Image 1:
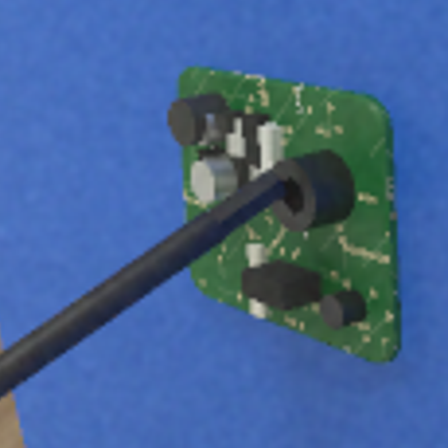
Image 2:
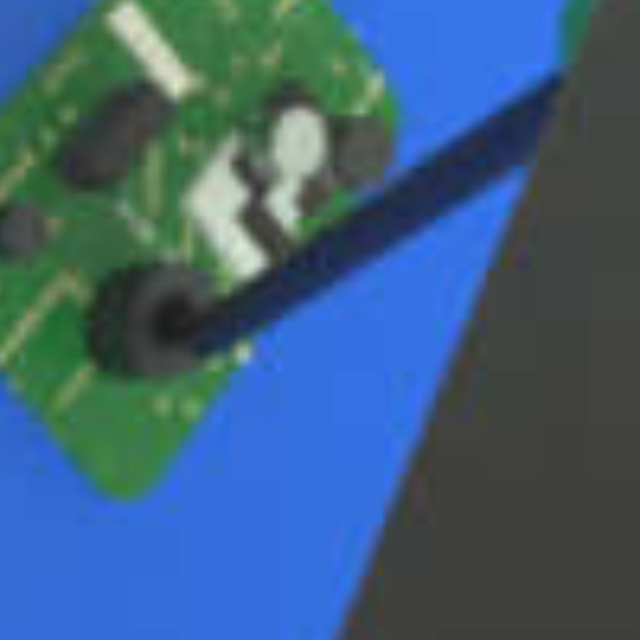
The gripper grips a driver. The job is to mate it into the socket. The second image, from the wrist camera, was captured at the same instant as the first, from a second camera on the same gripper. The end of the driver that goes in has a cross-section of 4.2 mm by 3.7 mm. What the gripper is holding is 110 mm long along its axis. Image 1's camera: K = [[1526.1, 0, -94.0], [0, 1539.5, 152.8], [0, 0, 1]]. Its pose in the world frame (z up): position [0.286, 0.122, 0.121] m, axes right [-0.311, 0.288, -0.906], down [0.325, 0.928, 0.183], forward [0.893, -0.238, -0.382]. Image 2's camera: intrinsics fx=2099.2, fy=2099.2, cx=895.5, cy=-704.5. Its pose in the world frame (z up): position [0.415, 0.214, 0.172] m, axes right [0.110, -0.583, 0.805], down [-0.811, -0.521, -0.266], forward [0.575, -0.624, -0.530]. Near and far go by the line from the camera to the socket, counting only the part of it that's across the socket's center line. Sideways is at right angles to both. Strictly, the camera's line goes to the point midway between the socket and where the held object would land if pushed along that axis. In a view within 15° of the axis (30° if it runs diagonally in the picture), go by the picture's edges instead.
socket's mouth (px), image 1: (290, 195)
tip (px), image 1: (275, 182)
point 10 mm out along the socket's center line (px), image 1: (223, 211)
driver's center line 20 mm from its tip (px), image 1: (148, 271)
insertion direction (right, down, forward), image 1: [0.91, -0.18, 0.38]
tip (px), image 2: (204, 337)
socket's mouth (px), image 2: (174, 320)
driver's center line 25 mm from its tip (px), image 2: (336, 251)
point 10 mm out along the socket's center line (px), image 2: (252, 319)
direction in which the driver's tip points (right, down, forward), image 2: [-0.59, 0.55, 0.59]
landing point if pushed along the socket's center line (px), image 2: (189, 337)
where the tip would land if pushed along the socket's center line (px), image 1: (289, 179)
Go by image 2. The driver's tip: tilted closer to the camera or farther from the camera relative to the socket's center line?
farther
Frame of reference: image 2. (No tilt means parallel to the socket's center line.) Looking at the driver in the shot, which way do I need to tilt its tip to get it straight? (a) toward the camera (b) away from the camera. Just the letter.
a
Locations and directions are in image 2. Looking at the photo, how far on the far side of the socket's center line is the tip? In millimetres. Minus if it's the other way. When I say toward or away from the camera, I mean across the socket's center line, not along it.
2
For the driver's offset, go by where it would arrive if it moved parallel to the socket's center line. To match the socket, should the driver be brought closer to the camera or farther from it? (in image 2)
Closer
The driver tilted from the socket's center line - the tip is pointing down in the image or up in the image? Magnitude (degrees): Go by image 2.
13° down
